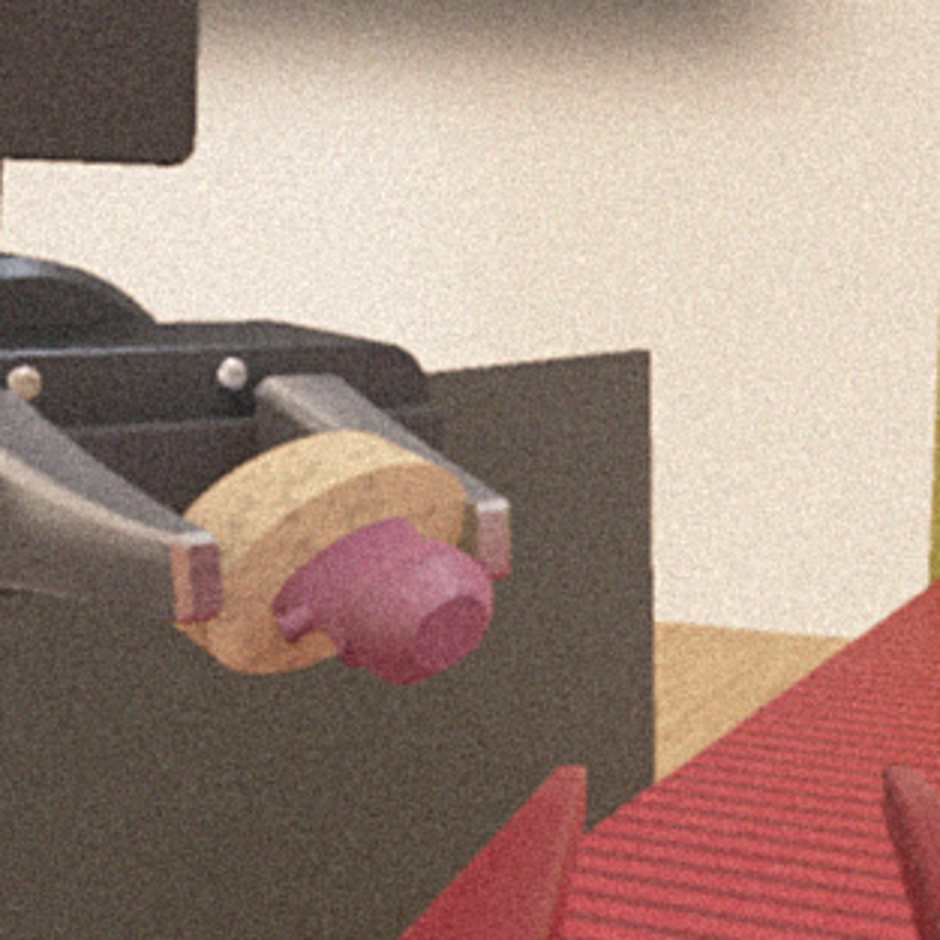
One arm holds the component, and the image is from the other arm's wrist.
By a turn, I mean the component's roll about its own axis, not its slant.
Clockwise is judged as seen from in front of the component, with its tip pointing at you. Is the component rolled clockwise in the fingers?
no
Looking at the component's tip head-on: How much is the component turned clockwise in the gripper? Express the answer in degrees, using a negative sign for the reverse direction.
-26
